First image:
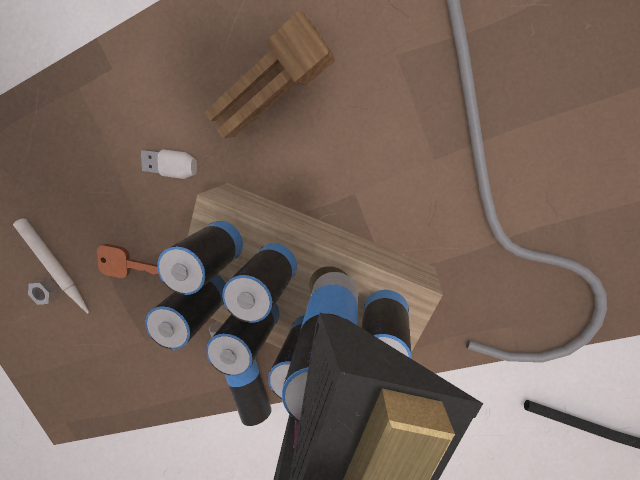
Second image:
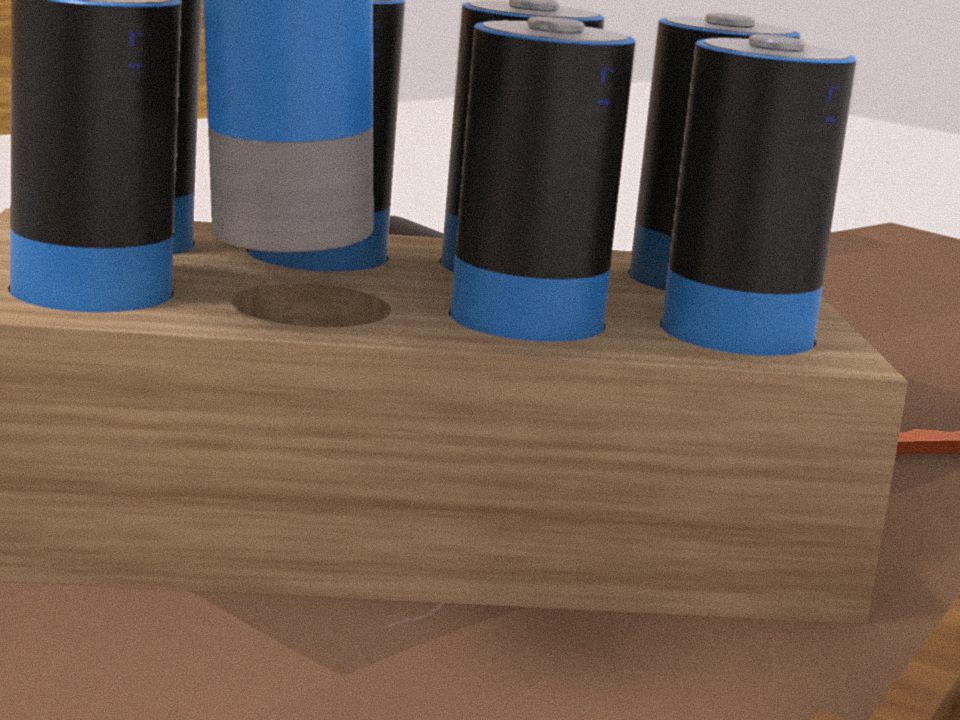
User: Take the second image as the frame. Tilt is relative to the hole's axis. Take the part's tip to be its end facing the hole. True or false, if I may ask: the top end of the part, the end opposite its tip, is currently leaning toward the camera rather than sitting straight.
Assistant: True
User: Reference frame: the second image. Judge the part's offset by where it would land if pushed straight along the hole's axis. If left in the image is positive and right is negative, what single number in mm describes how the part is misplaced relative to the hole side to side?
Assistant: +3 mm
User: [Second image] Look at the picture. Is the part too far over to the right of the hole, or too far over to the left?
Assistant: left
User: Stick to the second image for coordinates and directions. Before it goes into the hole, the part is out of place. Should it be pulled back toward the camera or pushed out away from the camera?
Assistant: Pushed out
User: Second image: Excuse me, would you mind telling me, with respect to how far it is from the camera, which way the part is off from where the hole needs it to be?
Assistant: Too near the camera
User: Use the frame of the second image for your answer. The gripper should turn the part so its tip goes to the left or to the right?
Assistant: So the tip goes to the left.
